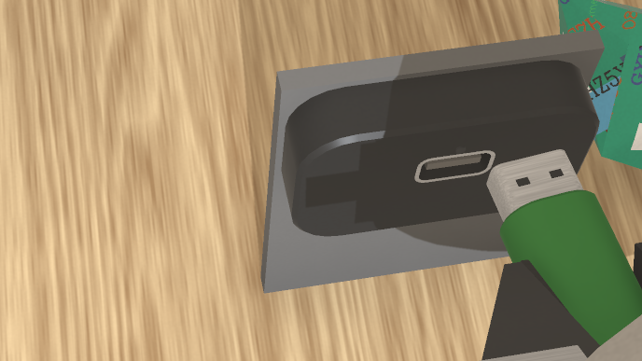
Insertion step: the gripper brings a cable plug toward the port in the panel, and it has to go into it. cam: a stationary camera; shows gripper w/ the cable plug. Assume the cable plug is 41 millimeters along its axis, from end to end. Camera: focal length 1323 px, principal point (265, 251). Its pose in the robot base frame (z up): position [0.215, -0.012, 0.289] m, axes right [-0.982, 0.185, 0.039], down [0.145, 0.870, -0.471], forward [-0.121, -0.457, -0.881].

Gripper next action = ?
Tilt the cable plug's rear end 6° left, pivoting on its tip. Move the cable plug 12.1 mm left and 27.6 mm away from the camera. Then guide it straight in.
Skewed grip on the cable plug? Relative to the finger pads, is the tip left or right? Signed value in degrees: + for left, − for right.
6
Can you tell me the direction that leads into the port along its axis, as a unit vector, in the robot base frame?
[0.00, -1.00, 0.00]
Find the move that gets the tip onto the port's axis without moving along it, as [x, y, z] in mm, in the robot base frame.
[2.3, 0.0, -30.1]
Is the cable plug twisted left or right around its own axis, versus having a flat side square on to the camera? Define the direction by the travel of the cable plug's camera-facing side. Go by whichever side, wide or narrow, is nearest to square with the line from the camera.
right
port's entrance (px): (454, 166)
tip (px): (525, 166)
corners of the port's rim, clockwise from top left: (422, 161), (492, 151), (485, 171), (417, 181)
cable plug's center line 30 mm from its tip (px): (596, 319)
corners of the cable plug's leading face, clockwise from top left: (491, 165), (566, 146), (557, 168), (484, 186)
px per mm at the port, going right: 5.1
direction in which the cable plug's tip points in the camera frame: [-0.29, -0.84, 0.45]
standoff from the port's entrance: 19.3 mm
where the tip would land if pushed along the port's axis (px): (495, 75)
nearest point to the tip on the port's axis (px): (480, 251)
